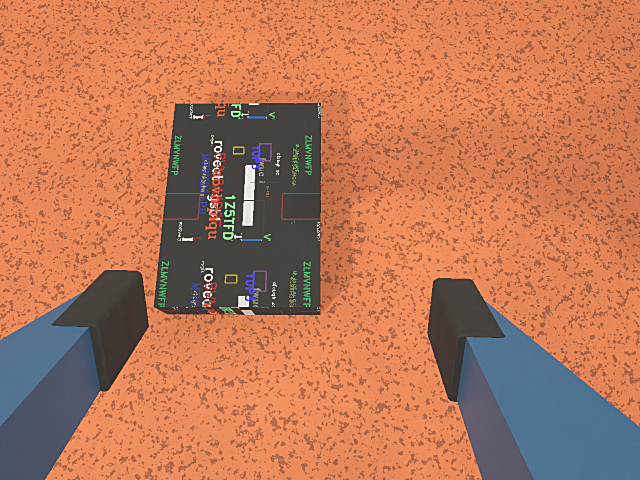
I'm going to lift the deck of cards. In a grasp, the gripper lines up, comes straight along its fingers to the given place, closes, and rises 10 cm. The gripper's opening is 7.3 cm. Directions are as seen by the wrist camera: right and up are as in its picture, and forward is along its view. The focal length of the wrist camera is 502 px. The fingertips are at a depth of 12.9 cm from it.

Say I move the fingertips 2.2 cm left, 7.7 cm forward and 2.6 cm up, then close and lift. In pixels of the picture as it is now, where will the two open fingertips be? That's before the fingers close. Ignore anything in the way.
(158, 214) and (335, 219)

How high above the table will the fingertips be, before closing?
1.2 cm

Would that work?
Yes

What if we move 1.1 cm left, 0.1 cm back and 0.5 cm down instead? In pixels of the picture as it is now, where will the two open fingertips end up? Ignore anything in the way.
(103, 318) and (388, 326)

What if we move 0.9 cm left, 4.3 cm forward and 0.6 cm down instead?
(162, 302) and (374, 308)

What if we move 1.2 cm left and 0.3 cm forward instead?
(104, 298) and (380, 305)

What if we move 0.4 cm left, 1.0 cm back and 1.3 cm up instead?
(115, 249) and (422, 257)
